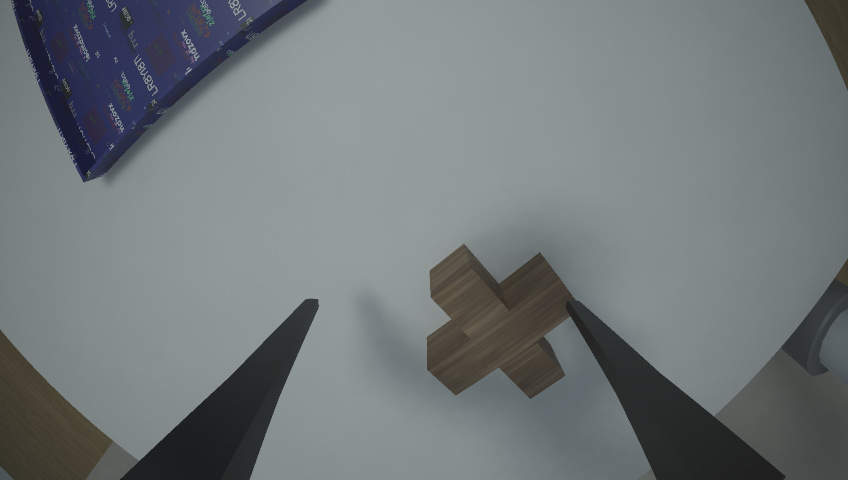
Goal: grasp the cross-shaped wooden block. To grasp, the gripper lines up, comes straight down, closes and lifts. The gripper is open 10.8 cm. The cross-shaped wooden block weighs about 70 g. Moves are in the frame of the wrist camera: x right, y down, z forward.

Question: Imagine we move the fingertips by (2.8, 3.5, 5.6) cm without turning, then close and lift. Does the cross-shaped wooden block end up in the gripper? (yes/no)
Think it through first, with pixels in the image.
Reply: Open fingertips: (394, 348) and (576, 345)
Their height above the table: 1.3 cm
Way in: clear.
The fingers overlap it by 1.9 cm from their tips.
Width at the pads: 7.2 cm
Once gripped, the pads press on it about 15° from head-on.
Weight: about 70 g
Center of mass: (499, 324), 1.8 cm horizontally from the middle of where it's gripped
The pads can hold that.
Answer: yes
